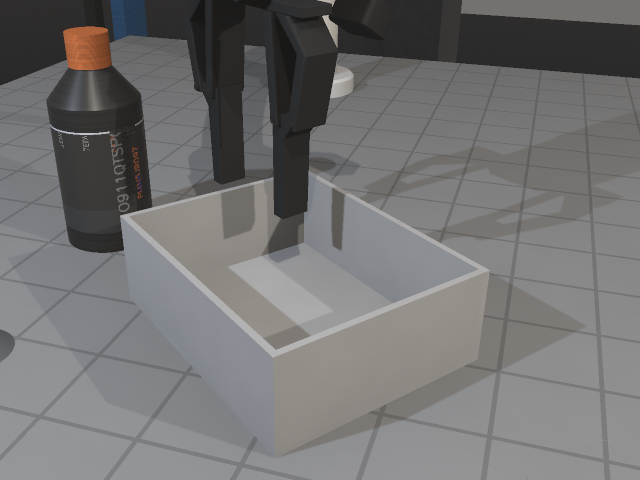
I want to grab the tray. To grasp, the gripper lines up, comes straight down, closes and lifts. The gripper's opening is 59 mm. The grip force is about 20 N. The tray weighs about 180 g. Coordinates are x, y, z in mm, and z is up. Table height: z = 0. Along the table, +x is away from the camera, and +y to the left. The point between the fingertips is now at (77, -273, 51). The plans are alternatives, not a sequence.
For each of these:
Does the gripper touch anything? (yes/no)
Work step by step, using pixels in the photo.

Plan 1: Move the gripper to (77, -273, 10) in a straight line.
Path of the gripper's tip: (258, 195) to (260, 249)
Height above the table: 51 mm to 10 mm
Nothing is in the way.
Answer: no

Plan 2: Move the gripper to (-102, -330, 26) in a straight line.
Path of the gripper's tip: (258, 195) to (354, 405)
Height above the table: 51 mm to 26 mm
After 24 mm, a finger hits the tray at (228, 188).
Answer: yes

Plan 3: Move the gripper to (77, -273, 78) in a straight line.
Path of the gripper's tip: (258, 195) to (257, 156)
Height above the table: 51 mm to 78 mm
Nothing is in the way.
Answer: no

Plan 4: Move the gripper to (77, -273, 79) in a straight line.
Path of the gripper's tip: (258, 195) to (257, 155)
Height above the table: 51 mm to 79 mm
Nothing is in the way.
Answer: no
